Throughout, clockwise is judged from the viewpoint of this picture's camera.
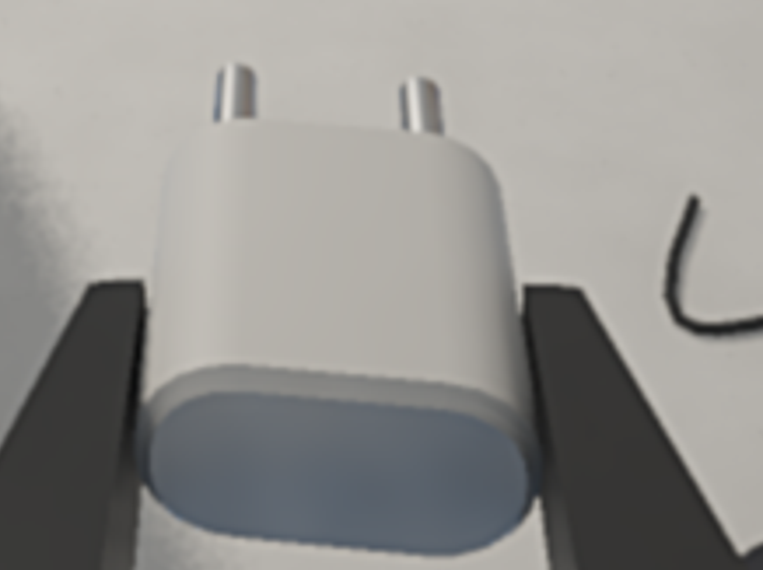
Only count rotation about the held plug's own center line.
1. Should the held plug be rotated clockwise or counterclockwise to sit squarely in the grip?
counterclockwise
